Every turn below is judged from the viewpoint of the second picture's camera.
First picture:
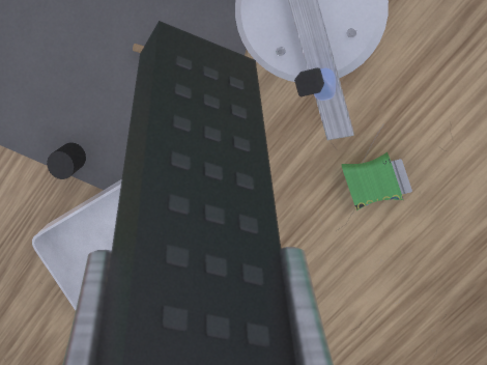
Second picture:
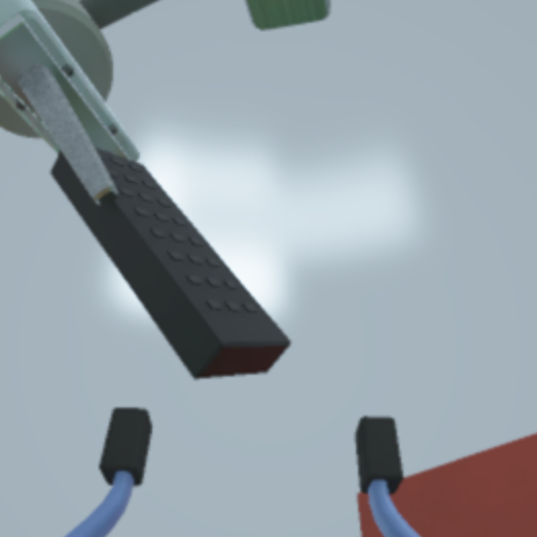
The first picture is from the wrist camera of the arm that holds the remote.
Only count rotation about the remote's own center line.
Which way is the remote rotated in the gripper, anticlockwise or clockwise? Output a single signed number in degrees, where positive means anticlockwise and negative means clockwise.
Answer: 28

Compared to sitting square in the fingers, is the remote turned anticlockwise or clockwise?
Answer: anticlockwise
